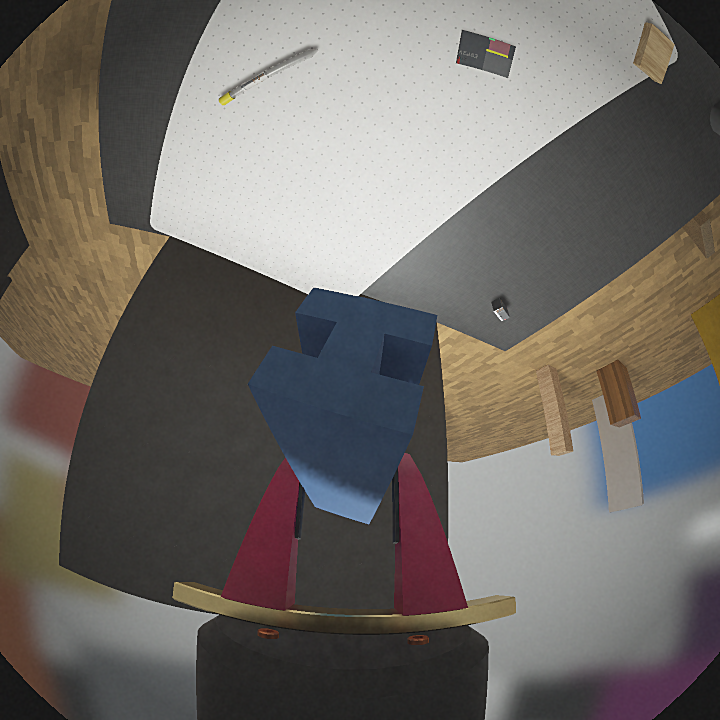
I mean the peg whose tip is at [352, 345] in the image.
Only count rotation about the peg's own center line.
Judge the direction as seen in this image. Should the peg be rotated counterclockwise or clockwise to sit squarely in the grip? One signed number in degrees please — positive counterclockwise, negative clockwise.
+16
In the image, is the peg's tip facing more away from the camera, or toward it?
toward
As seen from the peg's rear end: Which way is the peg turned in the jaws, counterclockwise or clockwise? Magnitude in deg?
16 degrees counterclockwise
